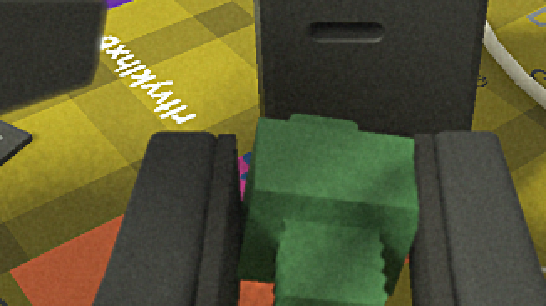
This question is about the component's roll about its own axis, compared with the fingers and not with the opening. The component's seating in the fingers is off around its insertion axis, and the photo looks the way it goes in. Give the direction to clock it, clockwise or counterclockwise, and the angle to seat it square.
counterclockwise, 11°
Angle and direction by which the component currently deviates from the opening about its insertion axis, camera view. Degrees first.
11° clockwise
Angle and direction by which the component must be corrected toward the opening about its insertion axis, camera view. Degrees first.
11° counterclockwise
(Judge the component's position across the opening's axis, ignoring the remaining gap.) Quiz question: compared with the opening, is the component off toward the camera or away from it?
Away from it
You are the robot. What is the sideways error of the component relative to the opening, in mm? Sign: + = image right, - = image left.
-3.6 mm
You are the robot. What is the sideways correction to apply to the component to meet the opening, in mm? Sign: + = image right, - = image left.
+3.6 mm
